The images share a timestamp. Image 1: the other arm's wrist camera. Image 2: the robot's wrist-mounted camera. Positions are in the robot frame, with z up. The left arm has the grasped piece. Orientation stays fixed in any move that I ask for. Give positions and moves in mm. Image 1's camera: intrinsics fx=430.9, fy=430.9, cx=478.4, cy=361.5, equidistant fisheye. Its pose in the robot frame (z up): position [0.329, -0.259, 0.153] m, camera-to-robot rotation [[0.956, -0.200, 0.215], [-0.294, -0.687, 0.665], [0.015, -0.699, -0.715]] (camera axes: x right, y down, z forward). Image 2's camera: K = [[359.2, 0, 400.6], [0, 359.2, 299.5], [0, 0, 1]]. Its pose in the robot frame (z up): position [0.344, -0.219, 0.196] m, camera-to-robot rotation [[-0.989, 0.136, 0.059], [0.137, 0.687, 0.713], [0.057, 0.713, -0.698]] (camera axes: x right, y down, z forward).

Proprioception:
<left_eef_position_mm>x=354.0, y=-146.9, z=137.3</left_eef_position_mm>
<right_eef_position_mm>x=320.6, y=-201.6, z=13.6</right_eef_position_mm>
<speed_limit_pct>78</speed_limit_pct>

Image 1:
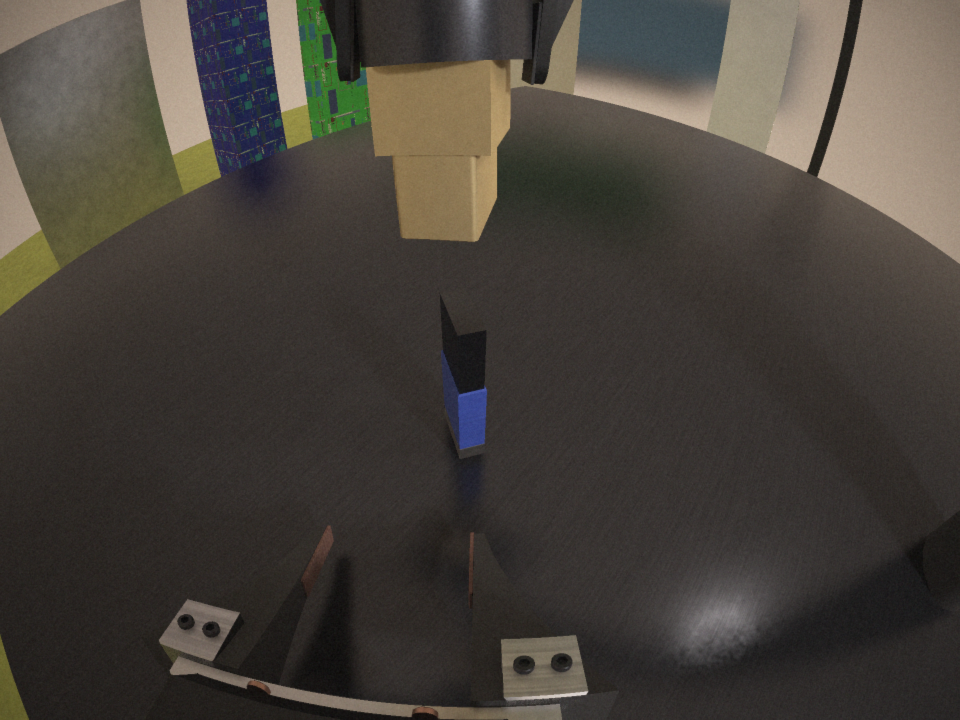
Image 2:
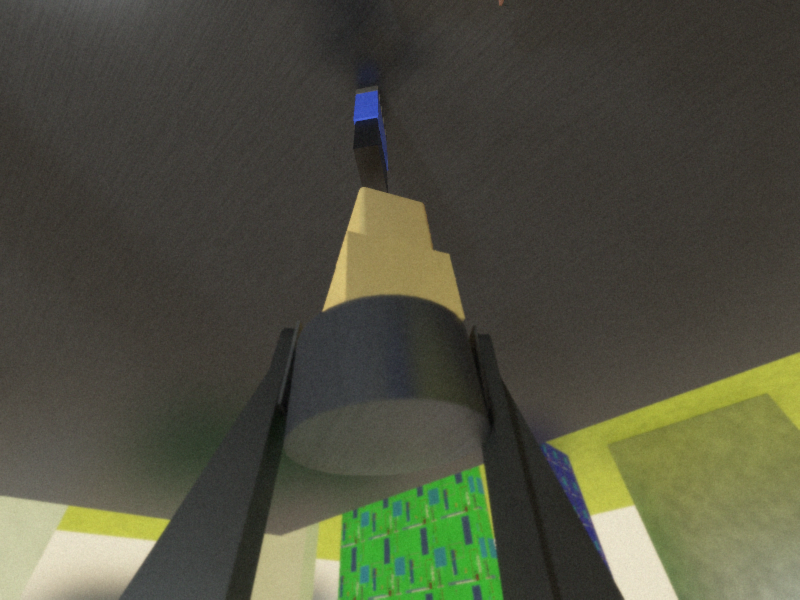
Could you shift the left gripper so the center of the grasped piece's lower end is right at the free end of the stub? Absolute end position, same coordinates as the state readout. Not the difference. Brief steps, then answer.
Now at x=354.0, y=-146.9, z=137.3
Move by x=0.6, y=-6.3, z=-30.3
x: 354.0 + 0.6 = 354.6
y: -146.9 - 6.3 = -153.2
z: 137.3 - 30.3 = 107.0
Final answer: x=354.6, y=-153.2, z=107.0
